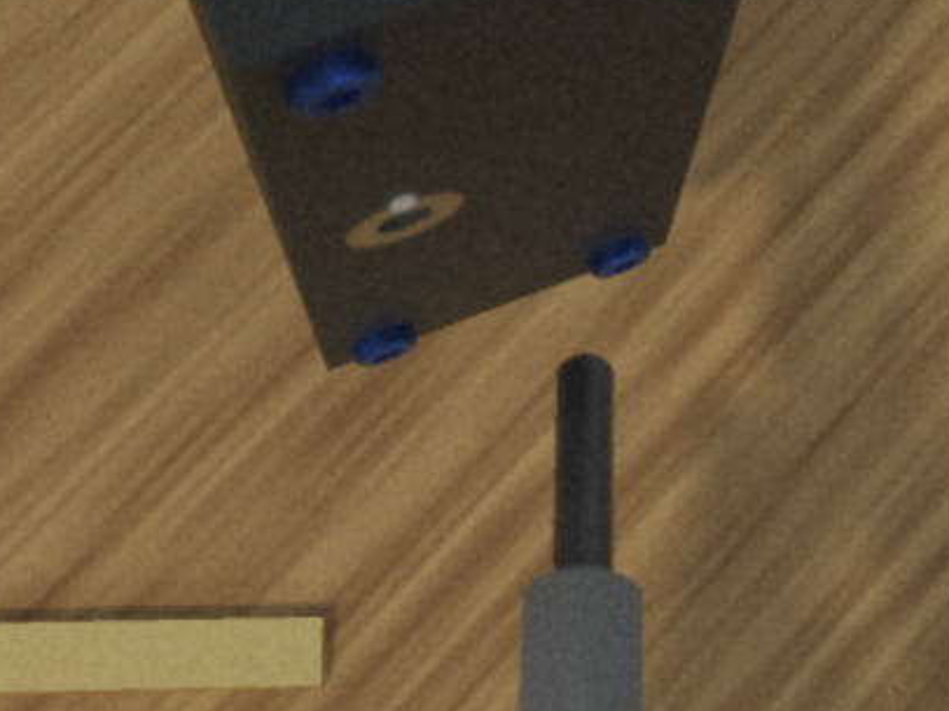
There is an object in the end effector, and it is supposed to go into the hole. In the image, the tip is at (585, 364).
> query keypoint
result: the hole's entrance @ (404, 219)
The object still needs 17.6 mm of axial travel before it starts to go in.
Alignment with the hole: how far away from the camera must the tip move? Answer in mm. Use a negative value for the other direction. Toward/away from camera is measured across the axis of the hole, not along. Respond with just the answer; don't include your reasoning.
11.1

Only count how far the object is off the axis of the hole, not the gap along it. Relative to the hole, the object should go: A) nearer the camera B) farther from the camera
B

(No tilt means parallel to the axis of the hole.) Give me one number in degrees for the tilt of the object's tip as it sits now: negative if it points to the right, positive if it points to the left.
-19°

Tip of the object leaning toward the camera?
No
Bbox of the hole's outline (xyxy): [376, 206, 432, 232]
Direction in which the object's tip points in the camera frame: [-0.03, -0.79, 0.61]
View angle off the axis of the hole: 75 deg
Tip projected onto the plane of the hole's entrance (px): (494, 140)
